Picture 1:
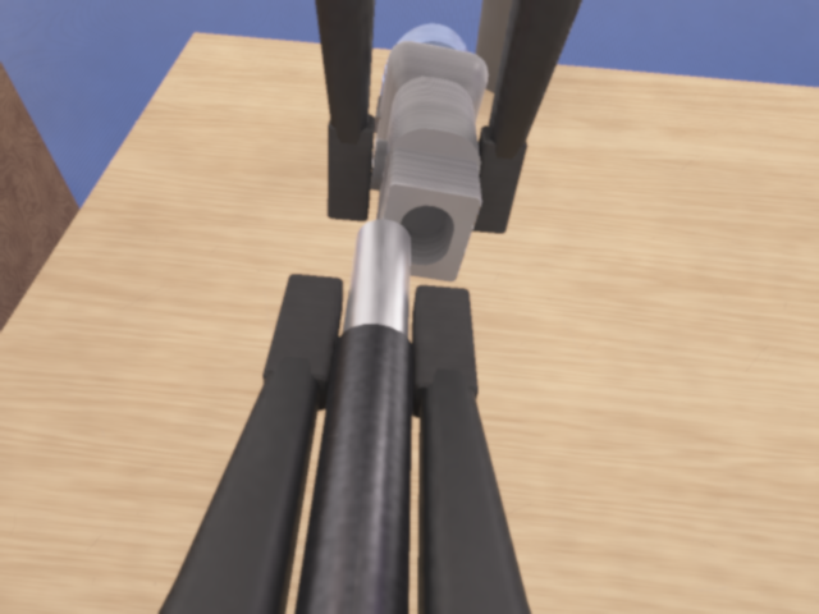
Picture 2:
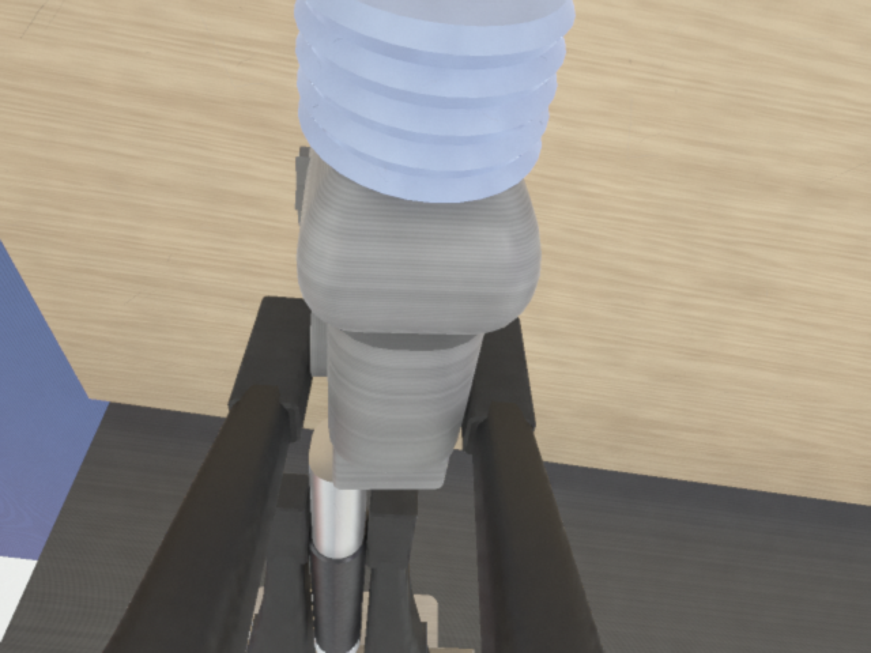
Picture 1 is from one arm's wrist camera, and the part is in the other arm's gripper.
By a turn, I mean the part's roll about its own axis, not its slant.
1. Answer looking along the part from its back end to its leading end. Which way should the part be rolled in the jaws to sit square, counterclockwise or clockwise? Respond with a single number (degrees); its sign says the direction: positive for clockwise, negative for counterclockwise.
5
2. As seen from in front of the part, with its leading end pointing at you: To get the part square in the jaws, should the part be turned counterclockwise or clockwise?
Counterclockwise
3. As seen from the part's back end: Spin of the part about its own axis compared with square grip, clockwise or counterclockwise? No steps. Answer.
Counterclockwise
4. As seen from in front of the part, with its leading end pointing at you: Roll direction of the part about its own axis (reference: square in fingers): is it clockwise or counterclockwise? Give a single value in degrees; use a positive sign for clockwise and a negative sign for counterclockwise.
5
